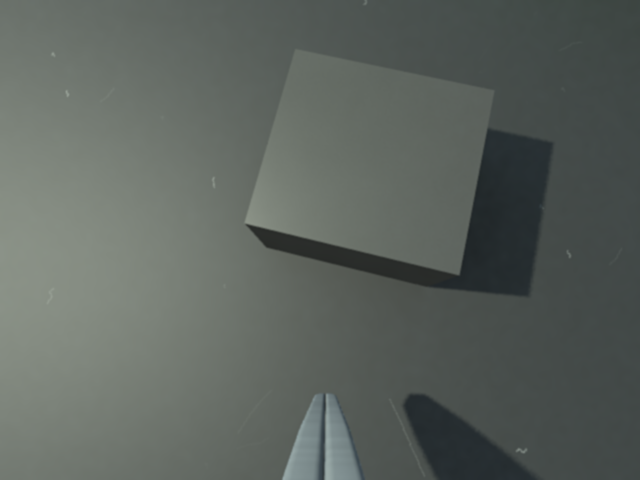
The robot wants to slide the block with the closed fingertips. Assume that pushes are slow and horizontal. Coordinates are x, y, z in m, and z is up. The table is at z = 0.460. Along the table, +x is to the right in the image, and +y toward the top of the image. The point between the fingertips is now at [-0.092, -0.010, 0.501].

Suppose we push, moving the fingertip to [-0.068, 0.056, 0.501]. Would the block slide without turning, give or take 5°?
No

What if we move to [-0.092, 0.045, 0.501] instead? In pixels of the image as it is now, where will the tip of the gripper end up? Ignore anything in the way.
[325, 222]

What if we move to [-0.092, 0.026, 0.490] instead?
[325, 281]

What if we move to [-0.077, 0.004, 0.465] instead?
[363, 343]

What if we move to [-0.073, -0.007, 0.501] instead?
[384, 387]

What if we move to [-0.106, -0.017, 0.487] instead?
[282, 409]

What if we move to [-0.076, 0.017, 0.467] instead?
[366, 310]
